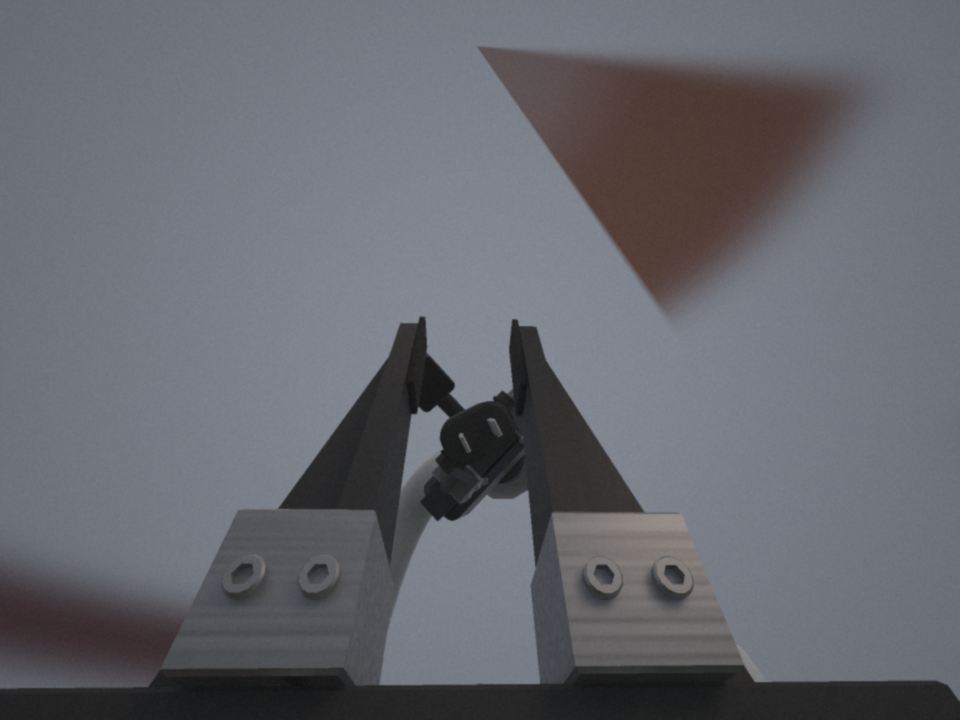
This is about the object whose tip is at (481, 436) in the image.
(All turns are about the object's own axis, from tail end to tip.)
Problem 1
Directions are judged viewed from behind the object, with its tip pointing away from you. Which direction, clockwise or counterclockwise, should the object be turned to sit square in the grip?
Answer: clockwise
